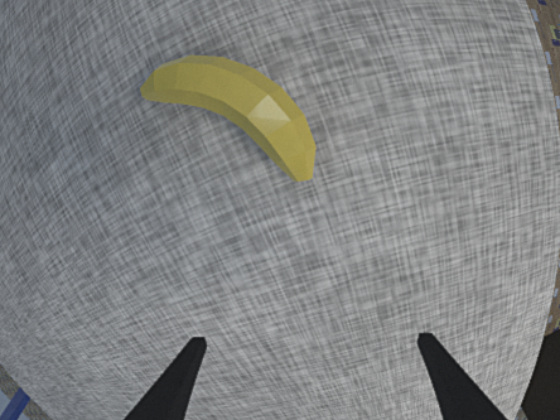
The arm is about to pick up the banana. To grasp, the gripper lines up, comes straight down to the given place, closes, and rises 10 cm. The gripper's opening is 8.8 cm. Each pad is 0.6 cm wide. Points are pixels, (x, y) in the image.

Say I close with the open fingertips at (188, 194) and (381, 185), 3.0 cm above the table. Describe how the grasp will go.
The fingers miss it, and close on air.
